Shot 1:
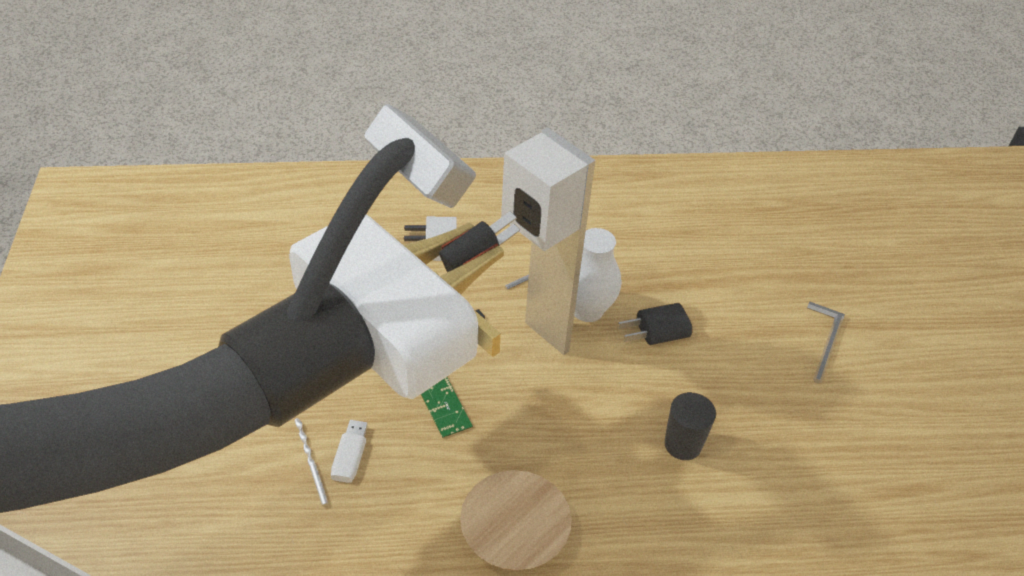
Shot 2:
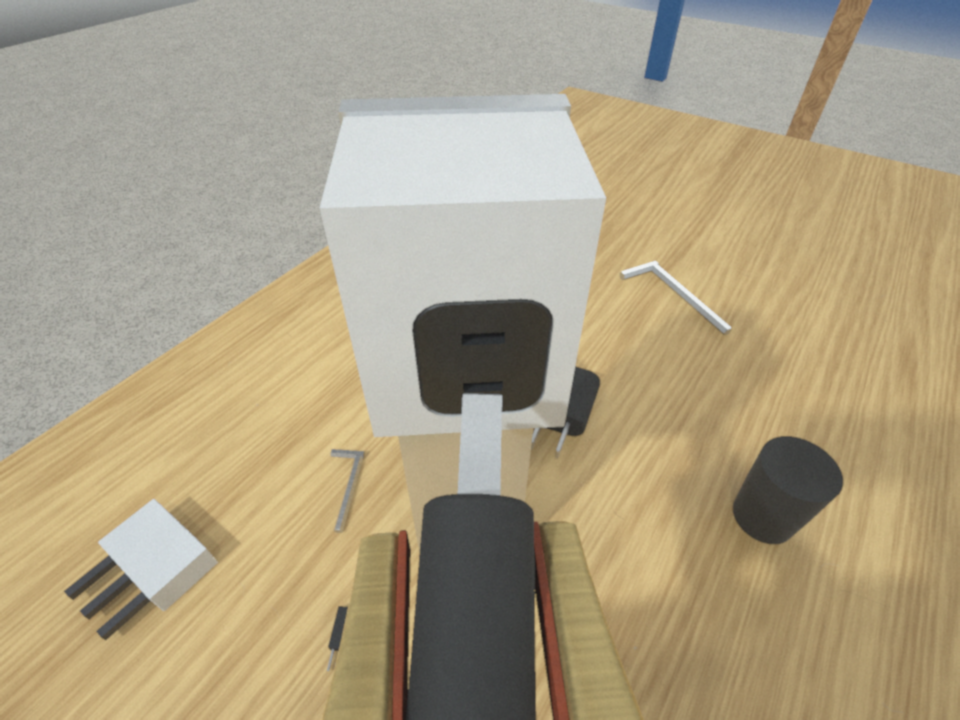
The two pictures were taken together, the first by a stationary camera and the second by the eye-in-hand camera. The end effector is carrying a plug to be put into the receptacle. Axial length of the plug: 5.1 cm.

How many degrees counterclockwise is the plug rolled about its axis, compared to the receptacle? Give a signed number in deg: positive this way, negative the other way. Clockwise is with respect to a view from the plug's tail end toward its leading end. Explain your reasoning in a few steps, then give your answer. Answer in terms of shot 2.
Across its leading end, its midline runs from (463, 408) to (500, 409)
Matched to the receptacle, that would run from (463, 408) to (500, 409)
So it's rolled about 0°
=> 0
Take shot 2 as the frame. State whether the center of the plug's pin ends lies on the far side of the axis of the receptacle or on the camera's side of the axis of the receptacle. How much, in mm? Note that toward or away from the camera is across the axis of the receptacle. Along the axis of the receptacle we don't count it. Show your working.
Shot 2: leading end at (482, 409), receptacle at (483, 364)
Shot 1: leading end at (515, 220), receptacle at (527, 212)
Let g be the gap along the axis, d the offset away from shot 2's camera, and s the offset to the right in shot 2
s ≈ -1.0 mm
In shot 2 it looks 7.8 mm out along the axis: 0.73 g + 0.68 d = 7.8
In shot 1 it looks 0.6 mm across the axis (down is positive): 0.65 d + 0.76 s = 0.6
Solving: g = 8.7 mm, d = 2.1 mm
=> 2.1 mm to the far side
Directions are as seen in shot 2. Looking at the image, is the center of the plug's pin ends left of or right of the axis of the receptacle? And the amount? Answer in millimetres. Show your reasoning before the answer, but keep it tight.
Leading end at (482, 409), receptacle at (483, 364)
Gap along the axis ≈ 8.8 mm
Pushed straight in, it lands at (478, 372)
Its miss has a component of 5.3 px left
Scale that way ≈ 5.45 px/mm
Offset = 5.3 / 5.45 = 1.0 mm
=> 1.0 mm left
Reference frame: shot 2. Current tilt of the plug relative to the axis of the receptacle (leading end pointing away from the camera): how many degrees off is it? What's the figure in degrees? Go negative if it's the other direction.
-16
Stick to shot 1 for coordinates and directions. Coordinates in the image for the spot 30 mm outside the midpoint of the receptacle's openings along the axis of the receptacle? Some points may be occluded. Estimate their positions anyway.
(490, 234)
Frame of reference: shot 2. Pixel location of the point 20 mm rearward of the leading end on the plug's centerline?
(477, 528)
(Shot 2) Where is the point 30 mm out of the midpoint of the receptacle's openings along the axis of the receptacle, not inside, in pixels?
(498, 516)
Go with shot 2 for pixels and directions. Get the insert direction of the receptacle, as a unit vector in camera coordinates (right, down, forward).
[-0.07, -0.71, 0.70]
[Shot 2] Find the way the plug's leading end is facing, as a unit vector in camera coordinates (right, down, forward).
[0.03, -0.88, 0.47]
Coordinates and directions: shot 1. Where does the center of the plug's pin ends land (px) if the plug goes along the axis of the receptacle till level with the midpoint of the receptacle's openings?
(525, 214)
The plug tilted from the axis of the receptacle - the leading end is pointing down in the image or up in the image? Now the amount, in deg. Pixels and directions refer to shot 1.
5 deg up
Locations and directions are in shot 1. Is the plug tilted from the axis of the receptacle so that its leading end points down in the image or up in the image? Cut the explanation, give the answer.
Up
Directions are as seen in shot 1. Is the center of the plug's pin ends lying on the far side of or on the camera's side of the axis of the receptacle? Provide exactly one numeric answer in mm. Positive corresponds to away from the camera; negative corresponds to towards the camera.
2.2
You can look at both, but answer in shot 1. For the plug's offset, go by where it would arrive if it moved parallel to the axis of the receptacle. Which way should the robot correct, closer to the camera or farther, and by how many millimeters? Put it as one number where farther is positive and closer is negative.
-2.2 mm
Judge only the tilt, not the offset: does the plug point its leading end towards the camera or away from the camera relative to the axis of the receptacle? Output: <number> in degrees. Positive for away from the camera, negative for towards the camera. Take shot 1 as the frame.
-17
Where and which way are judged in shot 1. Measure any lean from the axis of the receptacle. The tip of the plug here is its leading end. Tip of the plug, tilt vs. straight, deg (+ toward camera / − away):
17°
